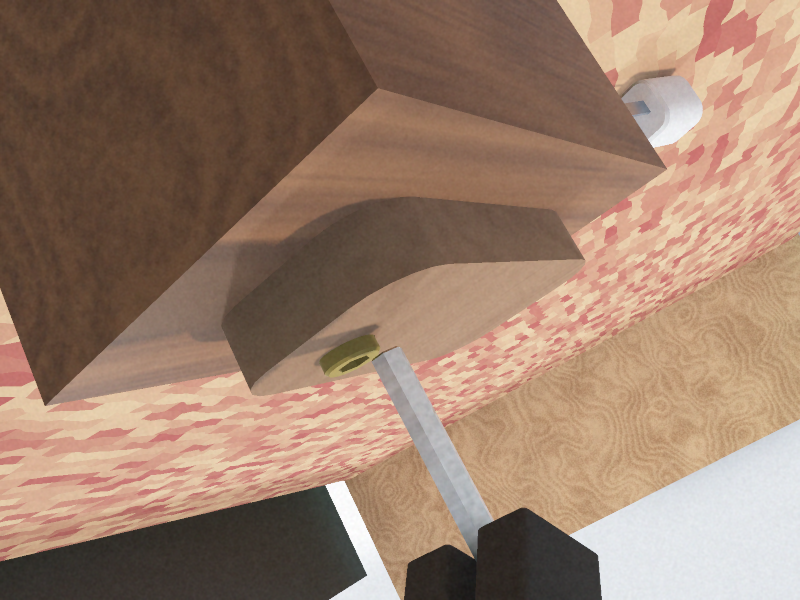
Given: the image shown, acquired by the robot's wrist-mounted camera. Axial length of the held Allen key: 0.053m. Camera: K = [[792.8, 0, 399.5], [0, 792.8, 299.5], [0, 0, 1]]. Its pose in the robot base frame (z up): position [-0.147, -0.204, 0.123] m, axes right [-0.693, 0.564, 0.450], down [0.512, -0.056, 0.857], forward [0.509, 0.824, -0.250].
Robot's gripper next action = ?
Twist the held Allen key 3° clockwise, as seen from its tail end. Move the held Allen key 4.3 mm to the left and 3.1 mm further from the camera. Then slide it straight in.
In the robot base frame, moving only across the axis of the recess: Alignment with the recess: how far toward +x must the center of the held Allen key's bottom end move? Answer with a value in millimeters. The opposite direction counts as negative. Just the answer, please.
5.3
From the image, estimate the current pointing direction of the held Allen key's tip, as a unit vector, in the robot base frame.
[0.00, -0.03, -1.00]
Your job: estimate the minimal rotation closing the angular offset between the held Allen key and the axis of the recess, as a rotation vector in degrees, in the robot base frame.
[2, 0, 0]
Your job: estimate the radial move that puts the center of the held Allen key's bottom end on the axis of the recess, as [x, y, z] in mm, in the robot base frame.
[5.3, 0.0, 0.0]
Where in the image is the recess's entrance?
[354, 364]
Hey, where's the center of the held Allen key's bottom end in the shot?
[385, 353]
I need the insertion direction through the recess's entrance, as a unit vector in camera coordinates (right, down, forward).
[-0.45, -0.86, 0.25]
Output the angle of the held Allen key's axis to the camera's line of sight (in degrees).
80
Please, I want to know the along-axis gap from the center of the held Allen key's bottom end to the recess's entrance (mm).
1.2
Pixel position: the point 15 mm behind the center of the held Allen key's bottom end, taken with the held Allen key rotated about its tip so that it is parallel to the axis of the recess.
[439, 459]
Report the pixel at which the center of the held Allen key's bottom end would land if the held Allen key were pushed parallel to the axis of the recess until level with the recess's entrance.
[381, 344]
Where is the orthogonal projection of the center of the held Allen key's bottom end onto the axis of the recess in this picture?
[358, 372]
